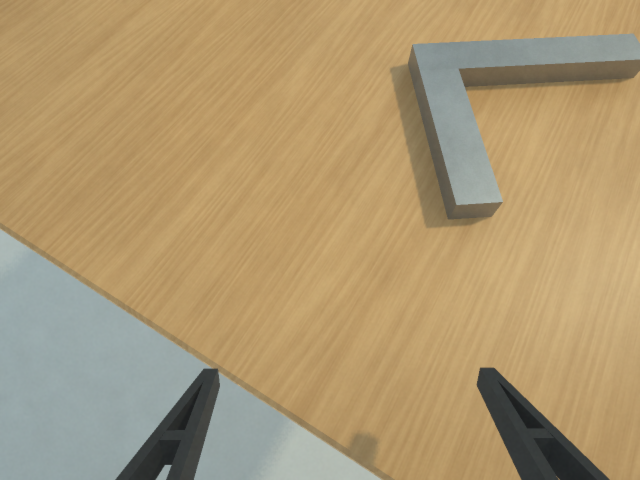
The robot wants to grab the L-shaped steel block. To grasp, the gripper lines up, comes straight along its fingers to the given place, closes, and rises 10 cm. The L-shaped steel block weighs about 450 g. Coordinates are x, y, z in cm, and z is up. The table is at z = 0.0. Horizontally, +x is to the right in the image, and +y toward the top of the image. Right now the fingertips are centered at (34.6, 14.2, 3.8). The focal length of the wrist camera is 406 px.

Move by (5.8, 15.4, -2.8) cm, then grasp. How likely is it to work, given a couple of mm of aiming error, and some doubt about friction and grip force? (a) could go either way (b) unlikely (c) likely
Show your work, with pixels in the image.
Open fingertips: (371, 83) and (517, 84)
Their height above the table: 1.0 cm
Way in: clear.
The fingers overlap it by 0.9 cm from their tips.
Width at the pads: 2.1 cm
Once gripped, the pads press on it about 5° from head-on.
Weight: about 450 g
Center of mass: (498, 90)
The pads can hold that.
Answer: c

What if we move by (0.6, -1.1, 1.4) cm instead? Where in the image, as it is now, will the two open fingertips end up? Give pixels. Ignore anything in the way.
(225, 413) and (527, 412)

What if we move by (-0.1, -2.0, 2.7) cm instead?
(176, 456) and (532, 454)

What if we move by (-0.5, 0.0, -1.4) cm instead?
(212, 383) and (447, 382)

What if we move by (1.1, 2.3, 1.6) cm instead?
(253, 285) and (520, 285)

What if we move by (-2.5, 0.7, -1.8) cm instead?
(159, 364) and (384, 363)
